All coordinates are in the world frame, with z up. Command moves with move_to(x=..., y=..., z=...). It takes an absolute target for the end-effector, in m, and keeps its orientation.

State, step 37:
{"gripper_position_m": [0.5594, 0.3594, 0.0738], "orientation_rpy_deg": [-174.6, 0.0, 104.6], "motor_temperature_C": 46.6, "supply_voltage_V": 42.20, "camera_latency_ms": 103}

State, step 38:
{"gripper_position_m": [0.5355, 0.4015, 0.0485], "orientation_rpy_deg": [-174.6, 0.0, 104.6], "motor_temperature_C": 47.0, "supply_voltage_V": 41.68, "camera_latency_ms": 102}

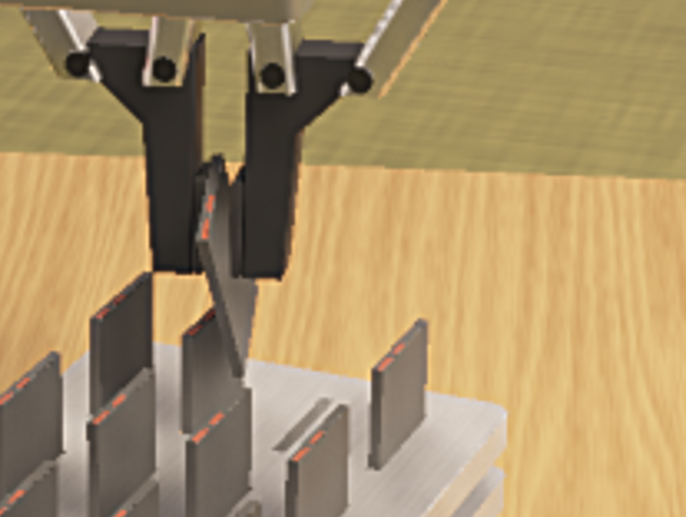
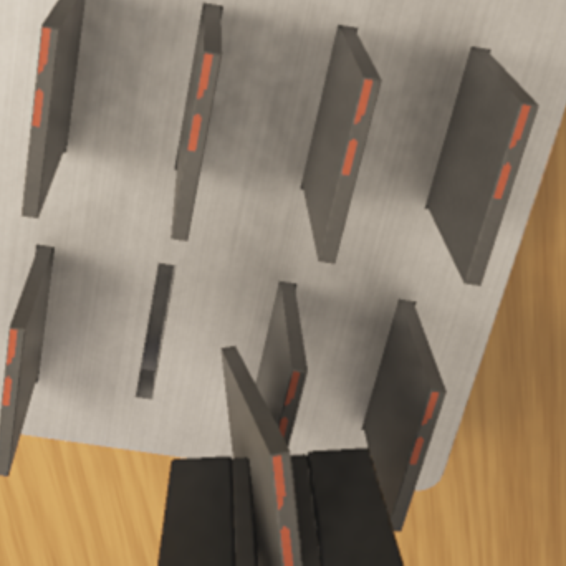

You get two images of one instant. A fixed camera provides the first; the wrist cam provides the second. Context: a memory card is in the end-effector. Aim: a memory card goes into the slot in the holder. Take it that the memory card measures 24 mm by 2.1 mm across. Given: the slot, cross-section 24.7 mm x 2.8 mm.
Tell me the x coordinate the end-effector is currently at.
0.5355 m
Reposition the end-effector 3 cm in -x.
move_to(x=0.5055, y=0.4015, z=0.0485)
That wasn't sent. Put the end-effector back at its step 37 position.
move_to(x=0.5594, y=0.3594, z=0.0738)
